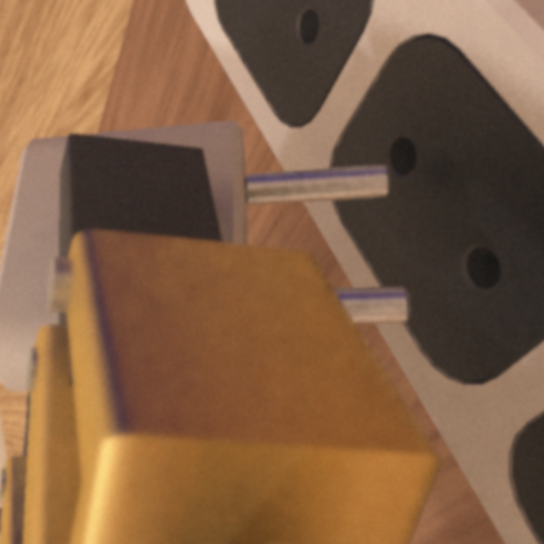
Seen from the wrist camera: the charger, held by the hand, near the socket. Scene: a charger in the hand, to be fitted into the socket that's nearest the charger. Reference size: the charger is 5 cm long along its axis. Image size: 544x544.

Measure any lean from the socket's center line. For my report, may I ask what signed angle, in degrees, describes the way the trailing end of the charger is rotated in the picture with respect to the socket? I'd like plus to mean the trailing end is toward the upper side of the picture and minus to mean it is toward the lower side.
+6°
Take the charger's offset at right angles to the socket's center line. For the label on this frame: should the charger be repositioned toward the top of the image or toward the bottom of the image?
Top
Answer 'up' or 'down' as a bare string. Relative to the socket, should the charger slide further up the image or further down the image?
up
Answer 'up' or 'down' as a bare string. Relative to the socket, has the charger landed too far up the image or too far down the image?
down
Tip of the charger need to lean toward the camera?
No
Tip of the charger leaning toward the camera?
Yes
